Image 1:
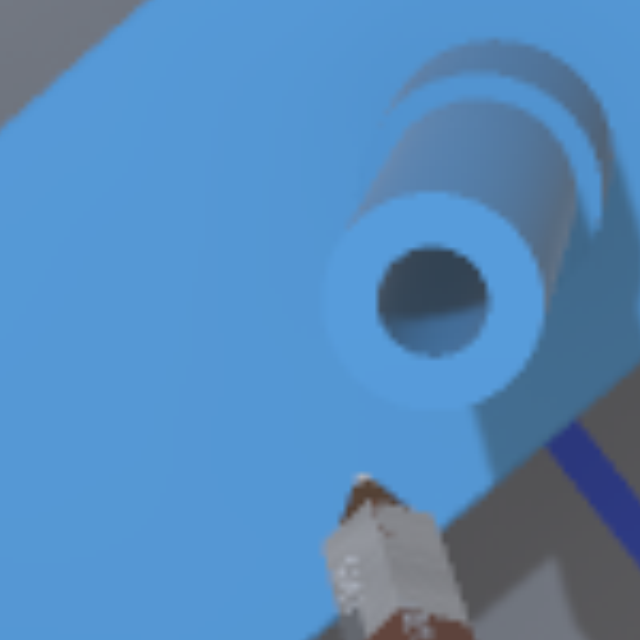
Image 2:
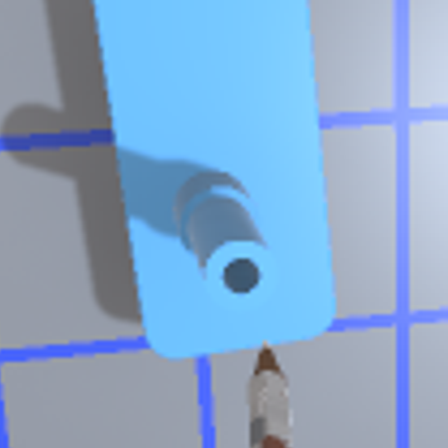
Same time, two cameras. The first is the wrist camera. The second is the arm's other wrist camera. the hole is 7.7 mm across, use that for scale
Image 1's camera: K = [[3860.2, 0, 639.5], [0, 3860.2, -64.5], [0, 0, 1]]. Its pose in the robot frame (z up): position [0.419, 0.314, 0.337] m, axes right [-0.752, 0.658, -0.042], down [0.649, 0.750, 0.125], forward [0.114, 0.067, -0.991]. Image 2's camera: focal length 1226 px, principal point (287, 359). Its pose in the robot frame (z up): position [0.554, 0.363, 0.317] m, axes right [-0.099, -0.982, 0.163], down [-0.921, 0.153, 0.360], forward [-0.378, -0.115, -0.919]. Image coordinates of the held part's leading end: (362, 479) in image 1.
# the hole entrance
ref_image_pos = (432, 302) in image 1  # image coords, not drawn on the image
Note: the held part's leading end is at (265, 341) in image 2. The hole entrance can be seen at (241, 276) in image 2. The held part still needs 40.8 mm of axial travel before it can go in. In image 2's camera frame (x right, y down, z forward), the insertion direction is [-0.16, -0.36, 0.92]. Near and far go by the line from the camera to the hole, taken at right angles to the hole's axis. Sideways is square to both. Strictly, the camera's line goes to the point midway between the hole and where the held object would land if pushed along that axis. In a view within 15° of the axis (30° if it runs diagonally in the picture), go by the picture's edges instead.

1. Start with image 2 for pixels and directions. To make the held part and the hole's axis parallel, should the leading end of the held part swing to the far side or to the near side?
far side
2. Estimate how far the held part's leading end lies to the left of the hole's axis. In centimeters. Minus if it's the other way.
0.06
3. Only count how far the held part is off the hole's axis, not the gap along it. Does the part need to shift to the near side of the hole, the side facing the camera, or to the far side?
far
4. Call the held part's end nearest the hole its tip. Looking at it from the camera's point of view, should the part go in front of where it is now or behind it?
behind
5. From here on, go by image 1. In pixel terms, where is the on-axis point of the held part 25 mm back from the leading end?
(400, 612)
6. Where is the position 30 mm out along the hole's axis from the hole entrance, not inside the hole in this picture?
(386, 410)
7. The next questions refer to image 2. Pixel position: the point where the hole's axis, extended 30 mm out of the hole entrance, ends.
(262, 325)
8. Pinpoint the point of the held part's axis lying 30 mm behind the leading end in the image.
(270, 436)
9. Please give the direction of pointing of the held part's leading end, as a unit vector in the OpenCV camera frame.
[-0.04, -0.50, 0.87]
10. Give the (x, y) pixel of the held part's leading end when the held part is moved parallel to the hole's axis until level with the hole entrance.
(236, 271)
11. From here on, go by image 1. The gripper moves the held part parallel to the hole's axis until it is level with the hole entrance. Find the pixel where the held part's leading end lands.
(430, 321)
